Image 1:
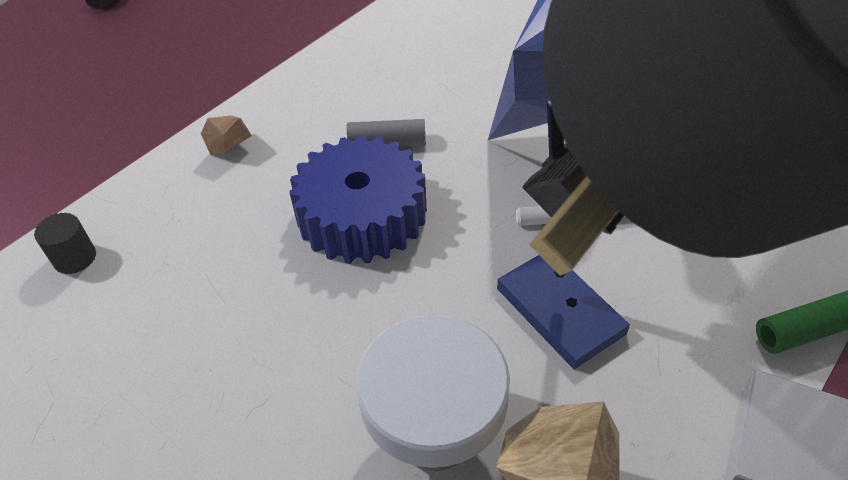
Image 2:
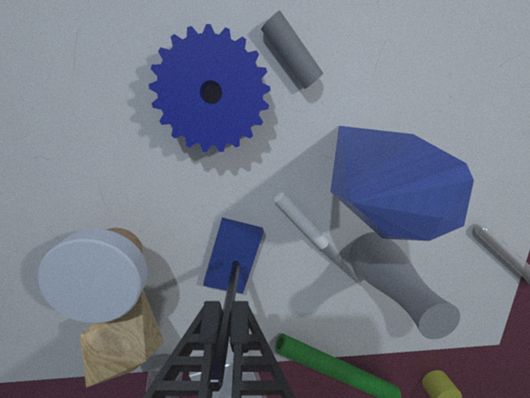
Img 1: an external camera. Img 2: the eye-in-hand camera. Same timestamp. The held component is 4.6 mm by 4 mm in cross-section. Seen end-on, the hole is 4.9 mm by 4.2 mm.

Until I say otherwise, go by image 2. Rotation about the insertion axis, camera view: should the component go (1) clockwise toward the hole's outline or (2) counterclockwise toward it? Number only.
1
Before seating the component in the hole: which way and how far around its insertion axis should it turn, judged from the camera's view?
clockwise 17°
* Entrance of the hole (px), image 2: (235, 263)
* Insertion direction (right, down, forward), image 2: [-0.10, -0.29, 0.95]
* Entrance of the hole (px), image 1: (571, 302)
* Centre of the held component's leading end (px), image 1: (560, 273)
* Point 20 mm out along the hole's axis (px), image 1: (578, 268)
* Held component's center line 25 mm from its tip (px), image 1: (558, 229)
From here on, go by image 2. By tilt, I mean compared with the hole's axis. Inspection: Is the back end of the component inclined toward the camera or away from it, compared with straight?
The back end is inclined 5° toward the camera.
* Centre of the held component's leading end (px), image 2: (236, 264)
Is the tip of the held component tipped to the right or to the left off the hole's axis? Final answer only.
Right
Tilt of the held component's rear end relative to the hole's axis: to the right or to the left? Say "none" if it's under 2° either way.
Left
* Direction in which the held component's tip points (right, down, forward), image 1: [0.16, 0.63, 0.76]
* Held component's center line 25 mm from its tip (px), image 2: (232, 286)
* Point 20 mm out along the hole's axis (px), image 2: (236, 282)
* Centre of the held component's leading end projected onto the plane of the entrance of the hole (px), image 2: (235, 254)
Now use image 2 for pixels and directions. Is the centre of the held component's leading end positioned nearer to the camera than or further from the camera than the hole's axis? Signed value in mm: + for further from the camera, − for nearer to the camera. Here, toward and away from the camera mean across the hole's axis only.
-7
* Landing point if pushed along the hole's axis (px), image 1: (557, 293)
